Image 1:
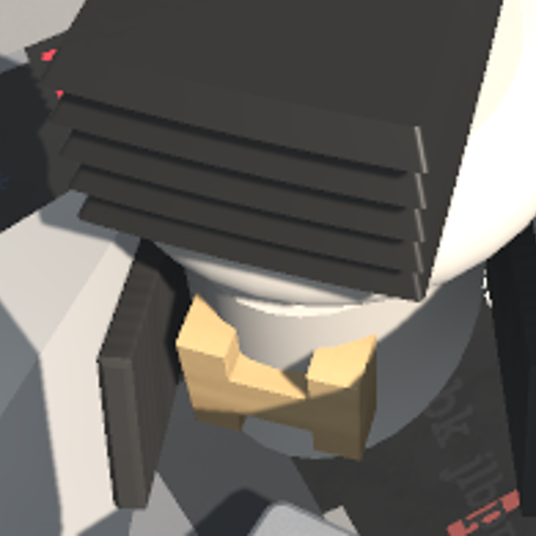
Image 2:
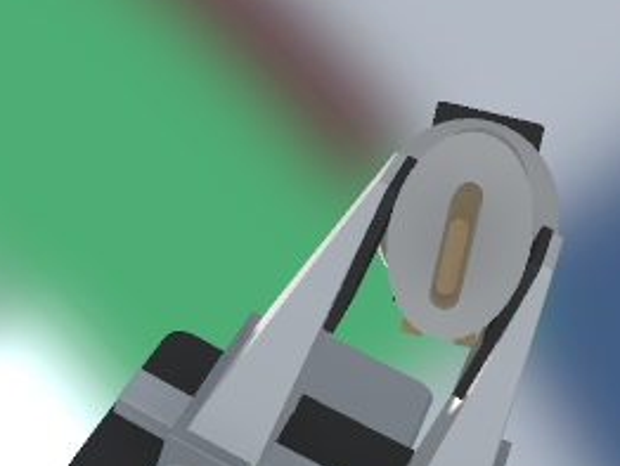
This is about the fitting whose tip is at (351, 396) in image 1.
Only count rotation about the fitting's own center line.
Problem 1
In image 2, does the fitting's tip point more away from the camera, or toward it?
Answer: toward

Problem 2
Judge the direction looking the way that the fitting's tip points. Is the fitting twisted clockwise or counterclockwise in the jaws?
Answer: clockwise

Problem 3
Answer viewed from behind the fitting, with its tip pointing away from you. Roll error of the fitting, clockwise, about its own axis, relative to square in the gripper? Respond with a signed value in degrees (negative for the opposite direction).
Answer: +14

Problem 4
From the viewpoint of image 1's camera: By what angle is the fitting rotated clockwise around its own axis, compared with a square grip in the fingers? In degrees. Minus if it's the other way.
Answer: +14
